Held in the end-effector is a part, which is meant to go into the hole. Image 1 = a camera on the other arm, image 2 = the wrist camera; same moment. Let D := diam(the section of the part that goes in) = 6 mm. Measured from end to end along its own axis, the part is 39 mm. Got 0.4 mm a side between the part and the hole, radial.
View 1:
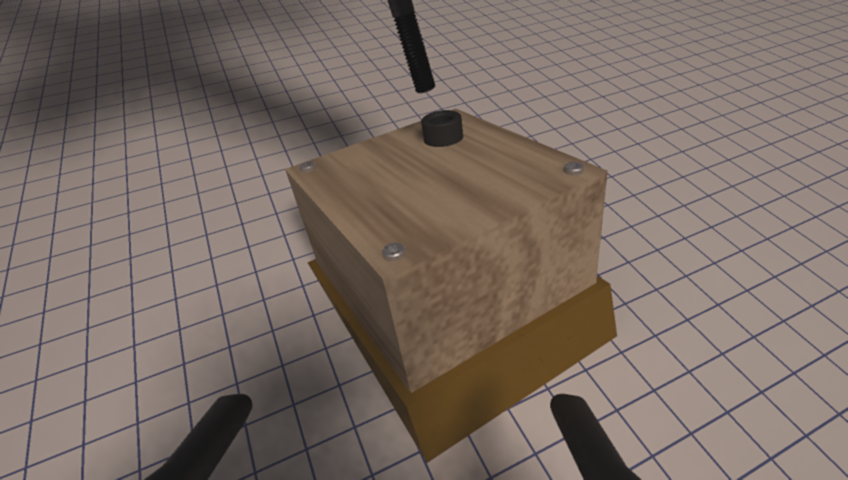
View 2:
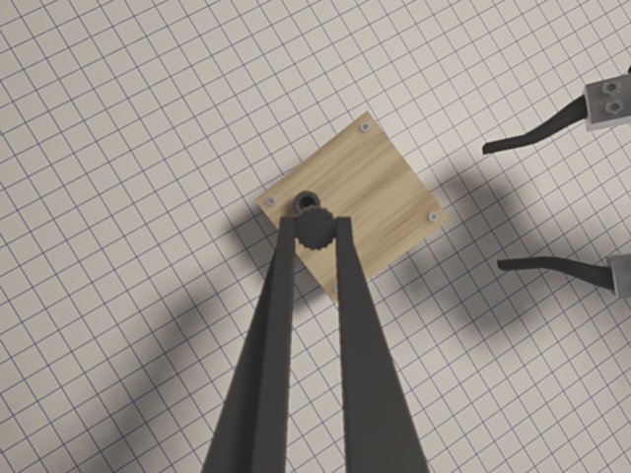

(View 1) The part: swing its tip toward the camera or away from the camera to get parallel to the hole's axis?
Toward
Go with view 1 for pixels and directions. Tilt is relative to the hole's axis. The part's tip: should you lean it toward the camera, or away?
toward
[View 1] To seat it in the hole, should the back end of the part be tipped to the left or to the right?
right
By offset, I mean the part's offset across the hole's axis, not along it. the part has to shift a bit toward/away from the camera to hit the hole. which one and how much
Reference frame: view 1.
away, 4.3 mm
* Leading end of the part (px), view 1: x=425, y=88
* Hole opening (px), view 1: x=441, y=117
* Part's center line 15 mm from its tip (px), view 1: x=409, y=33
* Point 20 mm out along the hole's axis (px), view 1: x=432, y=45
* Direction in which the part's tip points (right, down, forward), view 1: [0.28, 0.75, 0.59]
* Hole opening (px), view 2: x=306, y=204
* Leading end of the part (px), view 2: x=315, y=210
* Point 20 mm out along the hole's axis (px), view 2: x=302, y=204
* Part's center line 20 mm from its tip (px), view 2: x=315, y=218
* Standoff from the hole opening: 10.2 mm
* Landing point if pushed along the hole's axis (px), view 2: x=317, y=210
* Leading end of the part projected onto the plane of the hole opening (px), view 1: x=430, y=124
